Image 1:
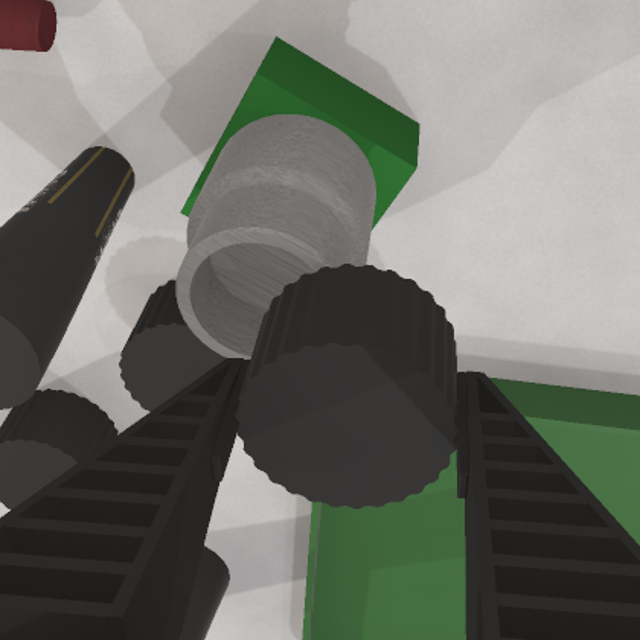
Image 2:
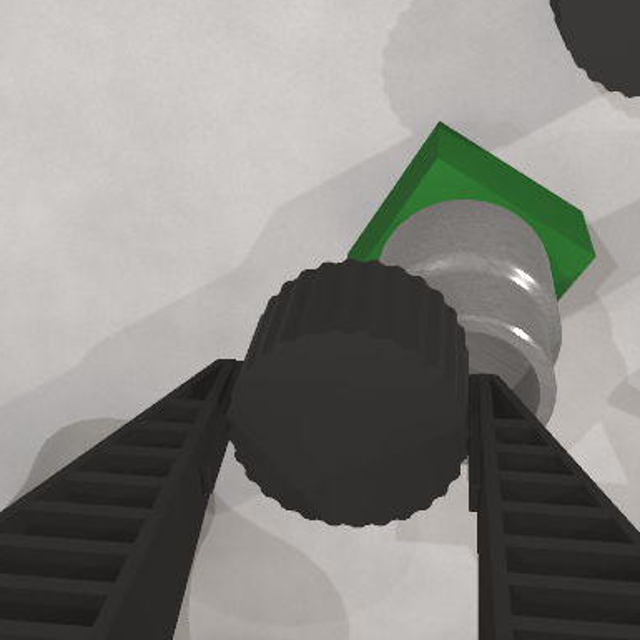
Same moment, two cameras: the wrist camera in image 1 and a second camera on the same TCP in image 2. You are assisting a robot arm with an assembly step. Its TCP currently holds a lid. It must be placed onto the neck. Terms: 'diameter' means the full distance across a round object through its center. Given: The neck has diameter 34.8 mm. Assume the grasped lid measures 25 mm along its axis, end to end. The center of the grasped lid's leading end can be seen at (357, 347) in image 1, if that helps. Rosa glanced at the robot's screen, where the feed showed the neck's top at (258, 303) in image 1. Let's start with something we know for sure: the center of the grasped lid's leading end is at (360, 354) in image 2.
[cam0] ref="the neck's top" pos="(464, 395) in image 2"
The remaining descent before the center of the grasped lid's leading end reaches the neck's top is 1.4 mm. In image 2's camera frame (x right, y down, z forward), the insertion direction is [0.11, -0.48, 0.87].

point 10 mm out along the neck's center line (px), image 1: (249, 332)
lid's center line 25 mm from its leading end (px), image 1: (345, 431)
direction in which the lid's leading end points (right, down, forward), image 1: [0.10, -0.57, 0.82]
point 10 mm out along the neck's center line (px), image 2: (465, 425)
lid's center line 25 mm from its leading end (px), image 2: (346, 434)
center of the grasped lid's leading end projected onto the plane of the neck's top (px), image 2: (361, 350)
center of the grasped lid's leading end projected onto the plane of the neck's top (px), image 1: (357, 343)
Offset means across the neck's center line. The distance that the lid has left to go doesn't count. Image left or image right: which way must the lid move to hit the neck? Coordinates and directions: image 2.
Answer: Image right
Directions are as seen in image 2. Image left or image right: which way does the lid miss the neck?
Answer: Image left
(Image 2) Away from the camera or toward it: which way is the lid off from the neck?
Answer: toward
